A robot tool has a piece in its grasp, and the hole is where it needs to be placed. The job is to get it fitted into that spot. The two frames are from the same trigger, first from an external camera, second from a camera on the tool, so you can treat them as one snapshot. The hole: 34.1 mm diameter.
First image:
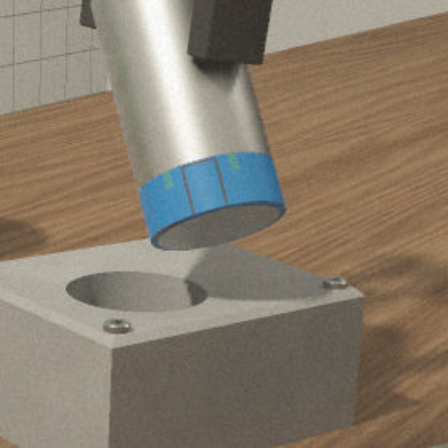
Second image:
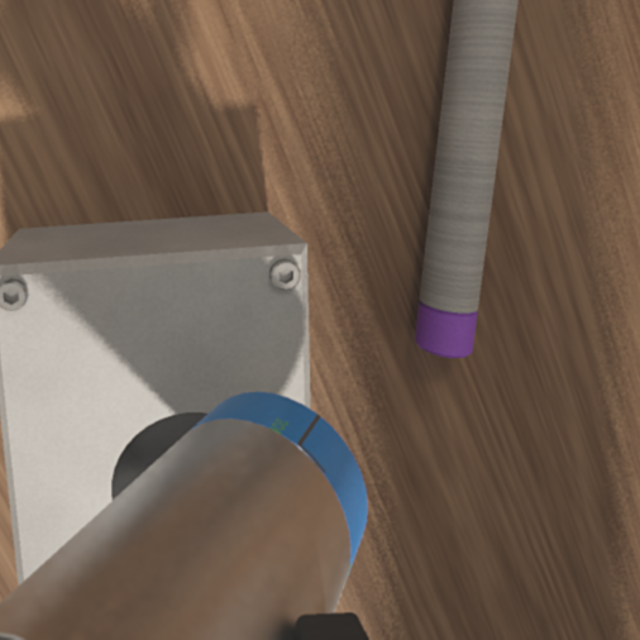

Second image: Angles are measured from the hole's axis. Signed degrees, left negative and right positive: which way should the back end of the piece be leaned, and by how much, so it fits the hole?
+32°
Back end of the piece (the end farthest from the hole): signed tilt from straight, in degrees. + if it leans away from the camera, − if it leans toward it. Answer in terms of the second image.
-13°
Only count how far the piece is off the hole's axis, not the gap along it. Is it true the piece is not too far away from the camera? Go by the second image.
Yes
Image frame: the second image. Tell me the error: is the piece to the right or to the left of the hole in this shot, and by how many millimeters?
To the right, 16 millimeters
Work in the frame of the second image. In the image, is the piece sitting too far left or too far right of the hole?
Right
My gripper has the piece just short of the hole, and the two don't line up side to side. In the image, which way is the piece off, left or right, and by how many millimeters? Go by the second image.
Right, 16 mm
